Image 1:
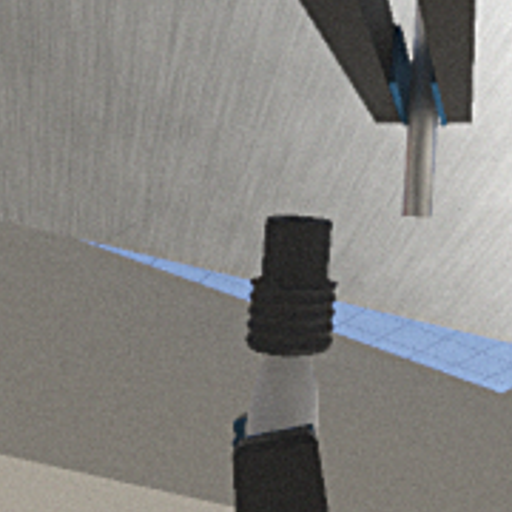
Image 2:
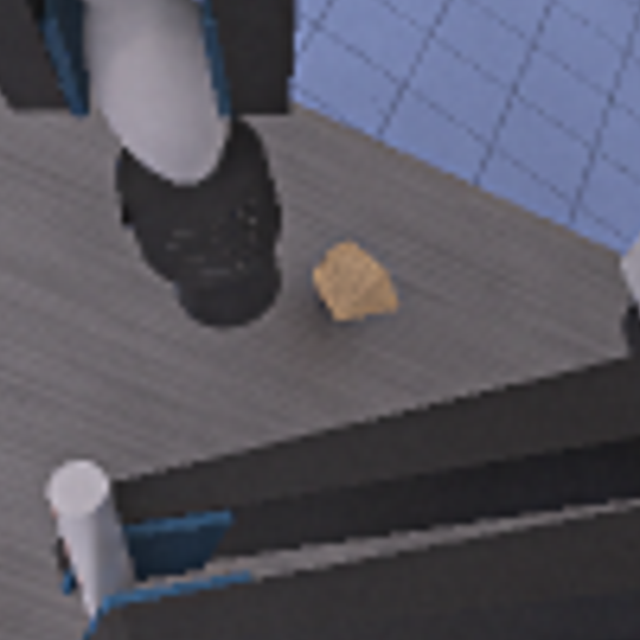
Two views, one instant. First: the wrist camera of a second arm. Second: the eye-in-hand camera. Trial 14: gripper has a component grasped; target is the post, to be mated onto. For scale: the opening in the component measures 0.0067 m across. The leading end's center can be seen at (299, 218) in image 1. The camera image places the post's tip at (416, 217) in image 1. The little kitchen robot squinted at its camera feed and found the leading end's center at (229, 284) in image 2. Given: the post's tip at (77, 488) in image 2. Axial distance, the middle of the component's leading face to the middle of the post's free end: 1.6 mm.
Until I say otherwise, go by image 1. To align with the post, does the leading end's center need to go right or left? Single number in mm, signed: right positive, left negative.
22.5

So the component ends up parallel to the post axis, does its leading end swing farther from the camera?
yes

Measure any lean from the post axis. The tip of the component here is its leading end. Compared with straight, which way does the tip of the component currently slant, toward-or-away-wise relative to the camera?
Toward the camera

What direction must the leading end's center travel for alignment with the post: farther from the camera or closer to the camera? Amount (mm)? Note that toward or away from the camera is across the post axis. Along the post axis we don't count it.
farther, 17.8 mm

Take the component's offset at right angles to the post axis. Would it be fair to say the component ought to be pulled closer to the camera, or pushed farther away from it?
pushed
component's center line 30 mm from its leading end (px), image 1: (286, 378)
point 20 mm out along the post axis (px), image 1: (410, 312)
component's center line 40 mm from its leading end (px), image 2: (154, 59)
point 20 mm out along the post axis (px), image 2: (48, 396)
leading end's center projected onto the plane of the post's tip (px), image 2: (230, 292)
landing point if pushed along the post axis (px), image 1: (300, 210)
